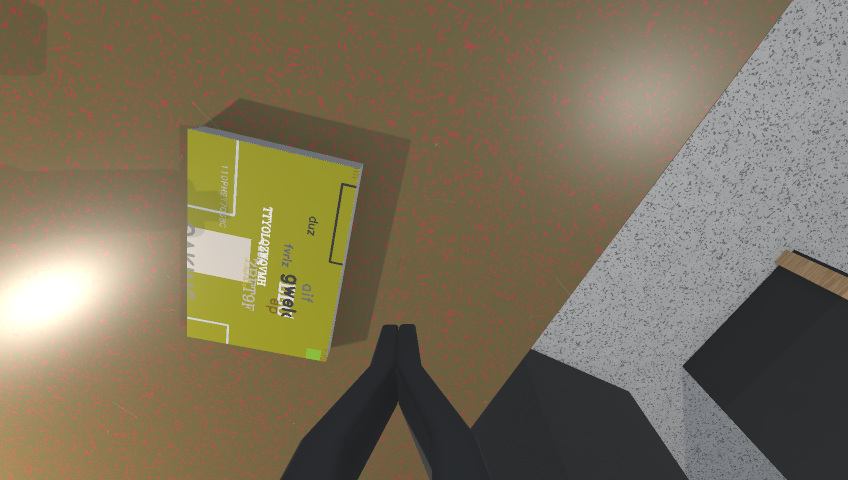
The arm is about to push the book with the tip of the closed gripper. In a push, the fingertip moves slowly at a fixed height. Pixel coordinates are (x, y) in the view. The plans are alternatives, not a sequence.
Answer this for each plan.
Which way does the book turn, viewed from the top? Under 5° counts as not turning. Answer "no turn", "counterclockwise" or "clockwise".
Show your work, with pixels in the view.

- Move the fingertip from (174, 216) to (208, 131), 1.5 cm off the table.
Center of mass: (270, 255)
Looking along the push, its line passes 7.7 cm left of the center of mass.
Pushing on the left turns it clockwise.
Answer: clockwise

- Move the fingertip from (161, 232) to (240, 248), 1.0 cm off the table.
Center of mass: (270, 255)
The line of the push goes through the center of mass.
That leaves almost no lever to turn it.
Answer: no turn

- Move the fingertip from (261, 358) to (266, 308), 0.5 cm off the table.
Center of mass: (270, 255)
The line of the push goes through the center of mass.
That leaves almost no lever to turn it.
Answer: no turn

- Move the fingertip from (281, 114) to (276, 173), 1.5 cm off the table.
Center of mass: (270, 255)
Looking along the push, its line passes 0.1 cm left of the center of mass.
That leaves almost no lever to turn it.
Answer: no turn

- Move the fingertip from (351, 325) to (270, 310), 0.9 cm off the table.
Center of mass: (270, 255)
Looking along the push, its line passes 5.6 cm left of the center of mass.
Pushing on the left turns it clockwise.
Answer: clockwise
